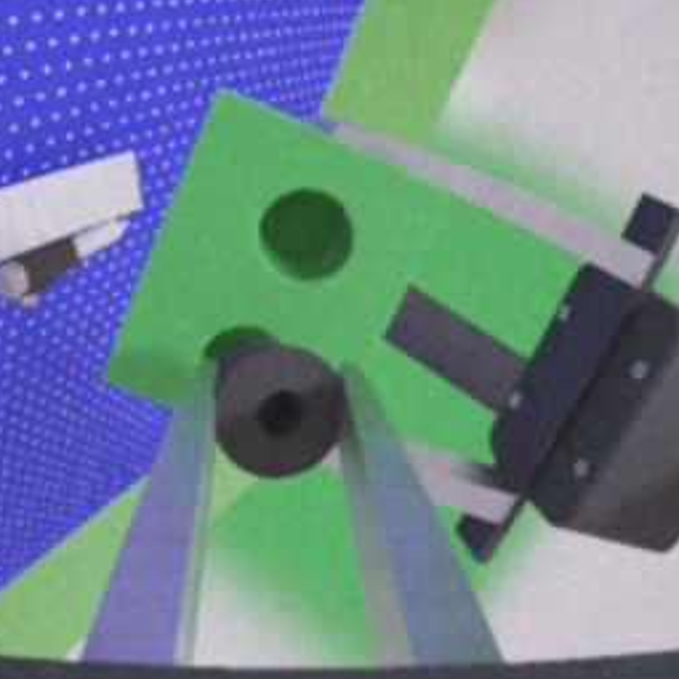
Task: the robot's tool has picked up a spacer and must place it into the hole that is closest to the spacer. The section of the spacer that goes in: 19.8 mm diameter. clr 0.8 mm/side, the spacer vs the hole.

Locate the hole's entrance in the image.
[243, 370]

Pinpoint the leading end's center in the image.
[255, 381]

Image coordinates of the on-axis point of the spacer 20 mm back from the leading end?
[278, 410]

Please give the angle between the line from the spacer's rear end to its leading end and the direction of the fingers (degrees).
14°

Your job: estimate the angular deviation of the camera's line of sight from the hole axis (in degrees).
21°

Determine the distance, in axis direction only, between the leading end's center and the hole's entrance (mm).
17.4 mm

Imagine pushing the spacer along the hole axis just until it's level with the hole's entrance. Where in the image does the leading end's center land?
[256, 353]

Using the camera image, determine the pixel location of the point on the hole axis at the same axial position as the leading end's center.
[241, 398]

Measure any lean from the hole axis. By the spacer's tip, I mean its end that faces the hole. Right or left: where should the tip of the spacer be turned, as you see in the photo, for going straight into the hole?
right

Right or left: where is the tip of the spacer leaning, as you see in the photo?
left

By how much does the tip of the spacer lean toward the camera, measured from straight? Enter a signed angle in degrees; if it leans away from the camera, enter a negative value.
-5°

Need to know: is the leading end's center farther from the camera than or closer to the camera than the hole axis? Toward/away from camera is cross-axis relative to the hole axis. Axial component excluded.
Closer

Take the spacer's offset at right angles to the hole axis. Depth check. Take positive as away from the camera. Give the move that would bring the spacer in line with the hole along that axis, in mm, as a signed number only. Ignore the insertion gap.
+4.2
